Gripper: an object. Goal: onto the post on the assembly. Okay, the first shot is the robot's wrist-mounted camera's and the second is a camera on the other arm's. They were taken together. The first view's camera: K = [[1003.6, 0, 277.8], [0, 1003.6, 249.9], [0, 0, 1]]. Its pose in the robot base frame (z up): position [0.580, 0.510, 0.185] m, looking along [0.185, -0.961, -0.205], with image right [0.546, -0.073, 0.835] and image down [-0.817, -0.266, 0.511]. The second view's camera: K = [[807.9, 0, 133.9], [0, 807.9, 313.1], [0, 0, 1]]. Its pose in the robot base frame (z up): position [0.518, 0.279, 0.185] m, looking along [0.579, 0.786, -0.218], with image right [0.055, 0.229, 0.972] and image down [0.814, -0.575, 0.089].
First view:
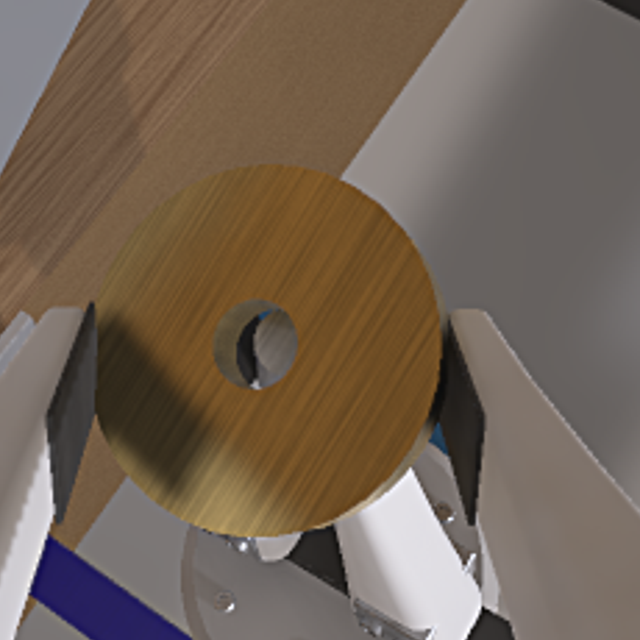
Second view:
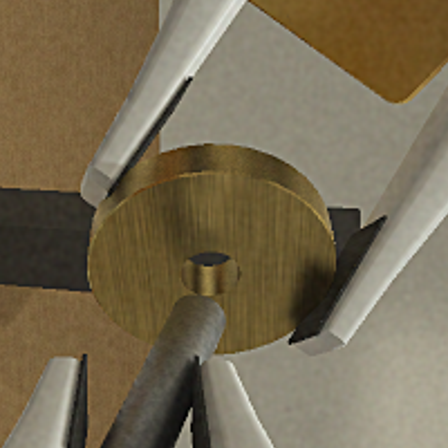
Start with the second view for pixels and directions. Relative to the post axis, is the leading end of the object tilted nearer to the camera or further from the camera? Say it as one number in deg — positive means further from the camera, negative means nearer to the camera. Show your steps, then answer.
Leading end at (210,274)
10 mm back along its center line: (209,236)
If it were straight, that would be at (224,244)
The difference has a component of 3.1 px nearer to the camera
At about 4.76 px/mm, that's 3.1 / 4.76 = 0.7 mm
Its rear end leans asin(0.7 / 10) = 4° that way, so its leading end points further from the camera
Final answer: 4
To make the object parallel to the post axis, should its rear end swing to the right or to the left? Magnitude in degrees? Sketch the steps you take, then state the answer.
Leading end at (210,274)
10 mm back along its center line: (209,236)
If it were straight, that would be at (224,244)
The difference has a component of 17.8 px to the left
At about 5.65 px/mm, that's 17.8 / 5.65 = 3.2 mm
Its rear end leans asin(3.2 / 10) = 19° that way, so its leading end points to the right
Final answer: right, 19 degrees
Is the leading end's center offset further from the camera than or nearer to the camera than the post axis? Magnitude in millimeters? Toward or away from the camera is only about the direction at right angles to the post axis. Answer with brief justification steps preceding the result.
Leading end at (210,274), post at (198,317)
Gap along the axis ≈ 8.6 mm
Pushed straight on, it lands at (196,302)
Its miss has a component of 12.3 px nearer to the camera
Scale that way ≈ 4.88 px/mm
Offset = 12.3 / 4.88 = 2.5 mm
Final answer: nearer, 2.5 mm
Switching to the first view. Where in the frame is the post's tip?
(289,341)
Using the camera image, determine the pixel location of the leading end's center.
(275,351)
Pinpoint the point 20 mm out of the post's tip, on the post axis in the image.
(293,318)
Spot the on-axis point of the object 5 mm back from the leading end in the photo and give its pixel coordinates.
(262,346)
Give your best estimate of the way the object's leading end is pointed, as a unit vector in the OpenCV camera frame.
[0.31, 0.20, 0.93]
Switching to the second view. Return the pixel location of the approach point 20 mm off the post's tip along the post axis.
(228,254)
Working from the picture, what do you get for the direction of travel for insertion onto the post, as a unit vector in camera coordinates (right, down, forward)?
[-0.33, 0.56, -0.76]
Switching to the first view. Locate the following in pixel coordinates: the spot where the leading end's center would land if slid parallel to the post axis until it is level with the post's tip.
(275,359)
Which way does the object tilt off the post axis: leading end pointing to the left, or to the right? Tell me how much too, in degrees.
right, 19 degrees
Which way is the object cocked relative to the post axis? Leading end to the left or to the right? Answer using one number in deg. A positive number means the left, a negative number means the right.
-19
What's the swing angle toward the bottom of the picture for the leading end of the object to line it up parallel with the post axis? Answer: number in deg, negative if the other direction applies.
0
